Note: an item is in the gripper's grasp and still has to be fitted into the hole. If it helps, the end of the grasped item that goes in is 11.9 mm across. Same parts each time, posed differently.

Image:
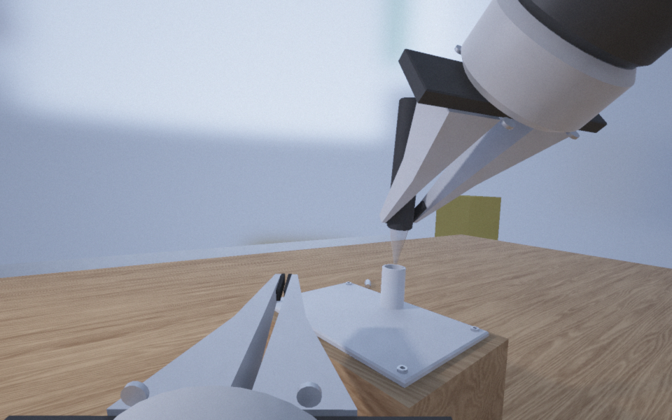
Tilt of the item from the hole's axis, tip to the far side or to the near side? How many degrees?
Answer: far side, 6°
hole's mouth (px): (394, 266)

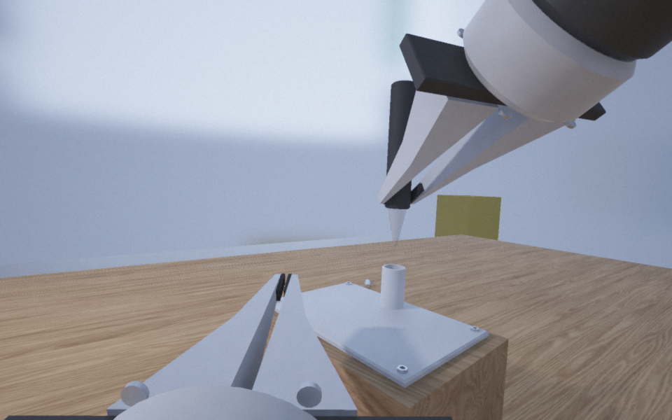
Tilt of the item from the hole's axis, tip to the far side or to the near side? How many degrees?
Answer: 0°
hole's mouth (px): (394, 266)

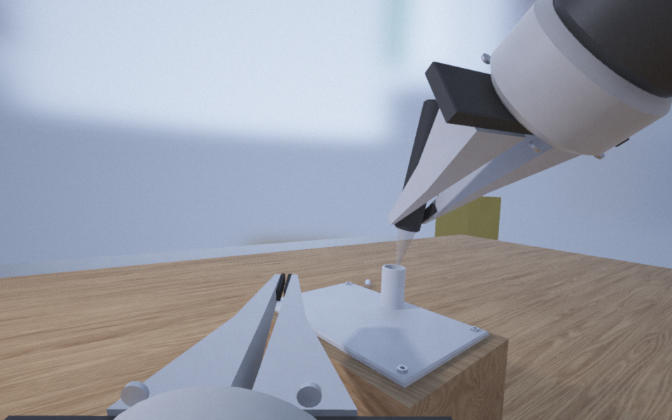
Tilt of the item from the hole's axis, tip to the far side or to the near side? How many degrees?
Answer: far side, 2°
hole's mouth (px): (394, 266)

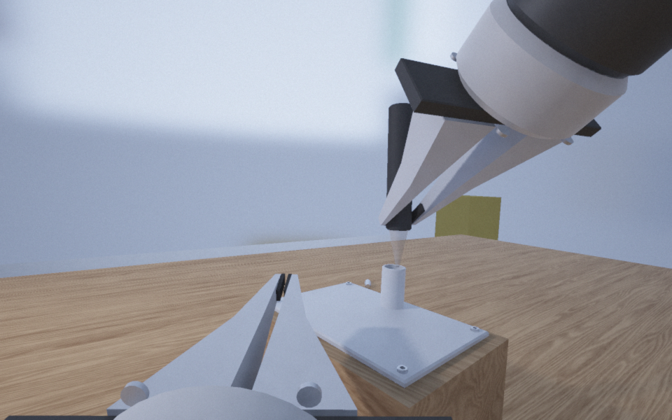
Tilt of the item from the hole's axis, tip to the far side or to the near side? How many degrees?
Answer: near side, 2°
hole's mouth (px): (394, 266)

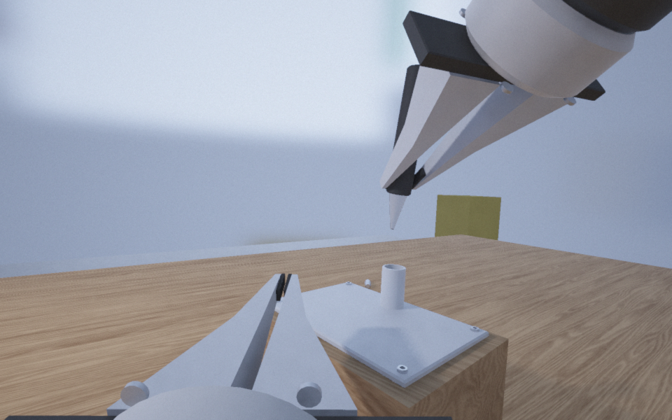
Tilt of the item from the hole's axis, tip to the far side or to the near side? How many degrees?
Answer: far side, 5°
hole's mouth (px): (394, 266)

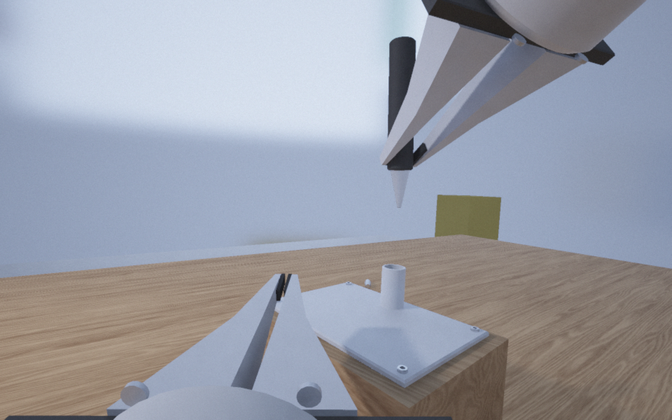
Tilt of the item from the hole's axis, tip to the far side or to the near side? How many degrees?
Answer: far side, 1°
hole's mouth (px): (394, 266)

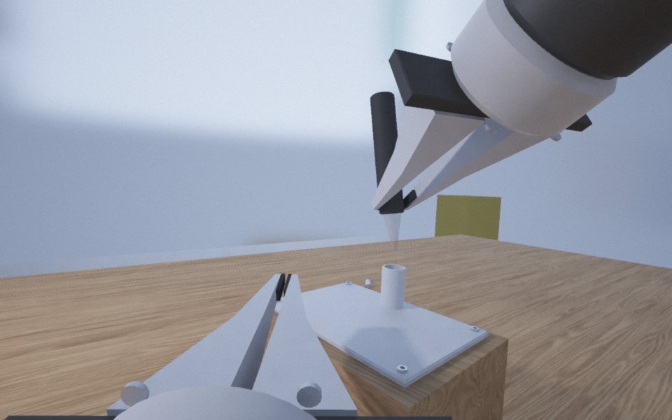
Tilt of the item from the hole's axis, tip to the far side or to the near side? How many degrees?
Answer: near side, 5°
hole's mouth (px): (394, 266)

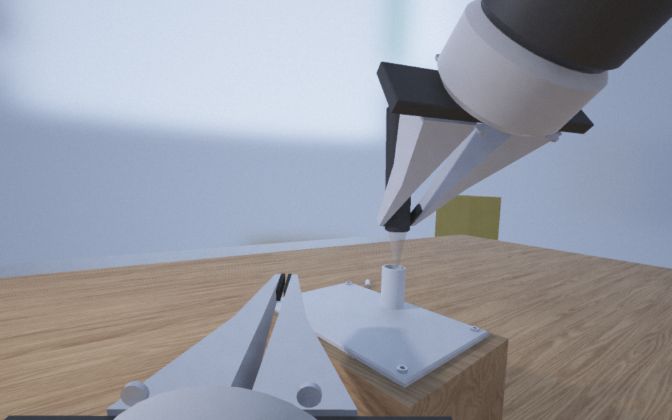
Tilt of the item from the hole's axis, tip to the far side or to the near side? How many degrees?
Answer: far side, 1°
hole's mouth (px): (394, 266)
